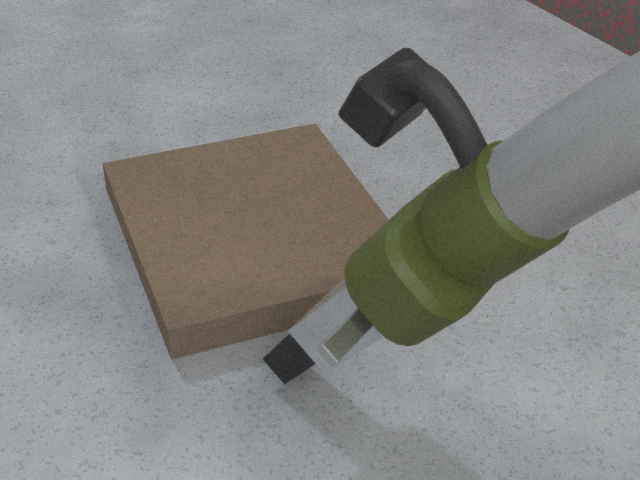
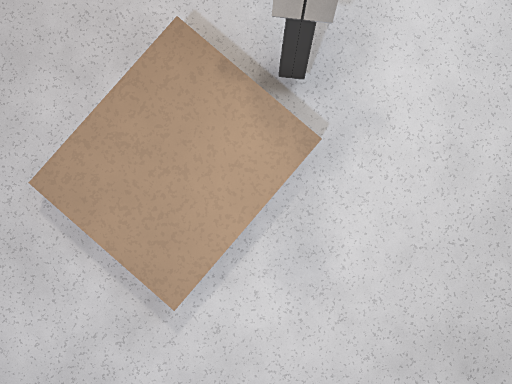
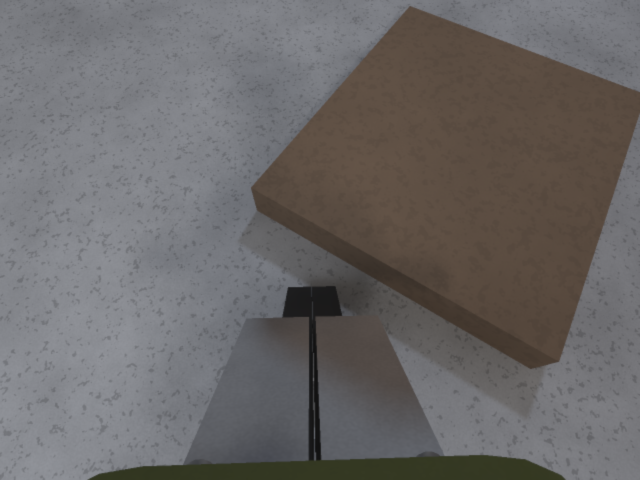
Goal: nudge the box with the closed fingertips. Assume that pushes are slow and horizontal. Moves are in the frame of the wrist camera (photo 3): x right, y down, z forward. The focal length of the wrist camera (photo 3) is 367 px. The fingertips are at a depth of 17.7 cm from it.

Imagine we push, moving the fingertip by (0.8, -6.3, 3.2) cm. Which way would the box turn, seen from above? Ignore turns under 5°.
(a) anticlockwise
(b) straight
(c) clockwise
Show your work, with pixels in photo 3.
The push goes from (312, 304) to (327, 184).
In photo 3, it goes mostly up.
The center of mass is at (457, 150). Projected to the push's height, it's at (455, 154).
The push's line passes left of the center of mass.
Pushing up, left of the center of mass, turns it clockwise.
Answer: c
